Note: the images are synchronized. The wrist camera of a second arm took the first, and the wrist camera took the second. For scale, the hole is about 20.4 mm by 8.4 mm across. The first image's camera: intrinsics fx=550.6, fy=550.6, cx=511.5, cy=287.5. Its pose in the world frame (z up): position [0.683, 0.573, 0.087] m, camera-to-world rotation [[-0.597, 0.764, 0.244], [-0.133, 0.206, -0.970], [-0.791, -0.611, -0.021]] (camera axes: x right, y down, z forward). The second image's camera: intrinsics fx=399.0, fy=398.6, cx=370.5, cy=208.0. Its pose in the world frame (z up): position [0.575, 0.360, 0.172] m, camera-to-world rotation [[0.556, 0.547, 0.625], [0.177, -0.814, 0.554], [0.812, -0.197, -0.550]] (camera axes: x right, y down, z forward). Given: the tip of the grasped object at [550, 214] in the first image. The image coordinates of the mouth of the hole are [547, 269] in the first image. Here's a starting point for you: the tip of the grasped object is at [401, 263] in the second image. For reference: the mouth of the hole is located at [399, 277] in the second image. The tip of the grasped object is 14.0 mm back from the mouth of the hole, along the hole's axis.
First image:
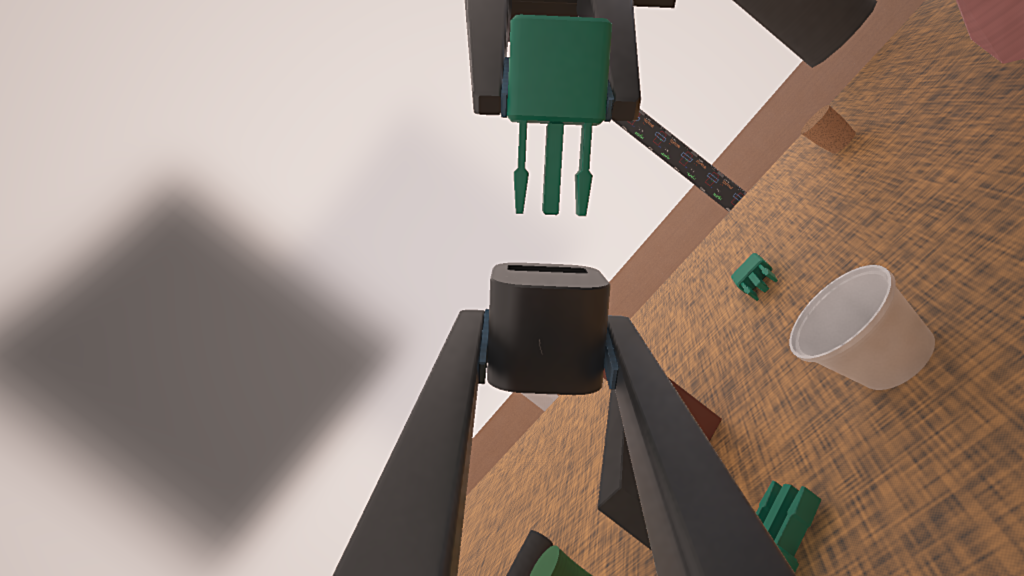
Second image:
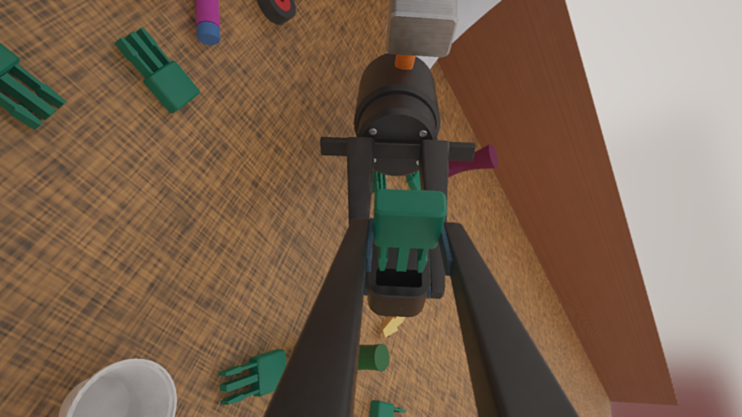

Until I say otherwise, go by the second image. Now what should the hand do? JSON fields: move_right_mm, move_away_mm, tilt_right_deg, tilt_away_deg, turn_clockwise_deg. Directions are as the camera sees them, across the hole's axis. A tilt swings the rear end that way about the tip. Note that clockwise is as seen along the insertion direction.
{"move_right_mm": 0.0, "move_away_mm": 0.0, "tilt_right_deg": 0, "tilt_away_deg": 0, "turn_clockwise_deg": 0}

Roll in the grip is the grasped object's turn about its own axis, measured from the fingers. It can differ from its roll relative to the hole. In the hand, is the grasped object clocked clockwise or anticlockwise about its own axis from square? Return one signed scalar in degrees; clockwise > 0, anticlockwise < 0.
0
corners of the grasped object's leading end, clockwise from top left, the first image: [515, 211], [582, 214], [586, 216], [515, 213]
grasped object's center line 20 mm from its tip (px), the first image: [554, 131]
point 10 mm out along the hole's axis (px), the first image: [549, 230]
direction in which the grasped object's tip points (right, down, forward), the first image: [-0.04, 0.98, 0.21]
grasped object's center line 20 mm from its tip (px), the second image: [404, 239]
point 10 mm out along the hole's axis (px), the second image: [400, 267]
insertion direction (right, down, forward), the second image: [0.00, 0.56, 0.83]
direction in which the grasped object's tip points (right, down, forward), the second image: [0.00, 0.56, 0.83]
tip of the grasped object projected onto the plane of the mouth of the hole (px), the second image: [399, 277]
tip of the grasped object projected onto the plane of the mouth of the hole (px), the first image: [547, 269]
